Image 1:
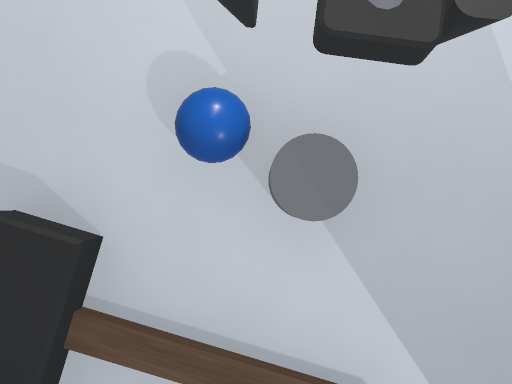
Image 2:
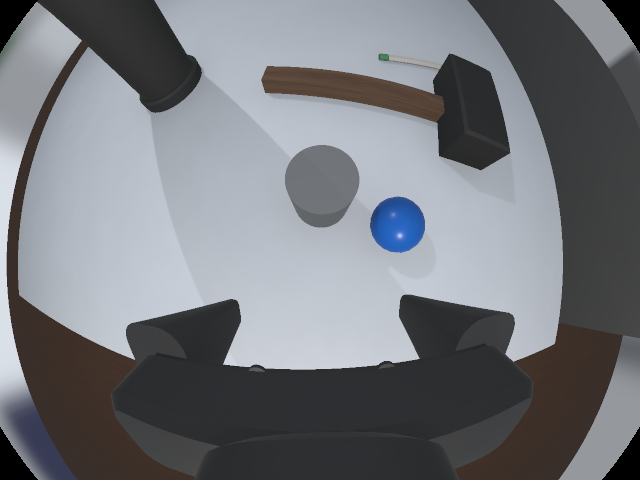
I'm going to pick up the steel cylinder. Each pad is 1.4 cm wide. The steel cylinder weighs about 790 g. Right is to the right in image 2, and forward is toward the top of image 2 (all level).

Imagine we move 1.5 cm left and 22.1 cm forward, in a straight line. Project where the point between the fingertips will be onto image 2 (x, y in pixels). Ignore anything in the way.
[302, 24]

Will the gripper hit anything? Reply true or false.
false

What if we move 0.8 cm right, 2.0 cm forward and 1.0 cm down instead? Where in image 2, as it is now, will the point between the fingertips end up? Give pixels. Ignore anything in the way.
[333, 271]

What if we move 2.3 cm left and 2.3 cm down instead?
[281, 302]

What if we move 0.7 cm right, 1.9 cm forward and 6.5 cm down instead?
[328, 270]

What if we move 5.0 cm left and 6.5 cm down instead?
[257, 292]

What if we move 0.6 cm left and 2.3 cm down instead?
[309, 303]

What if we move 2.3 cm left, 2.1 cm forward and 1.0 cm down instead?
[278, 271]

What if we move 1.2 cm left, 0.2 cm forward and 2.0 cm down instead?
[299, 300]
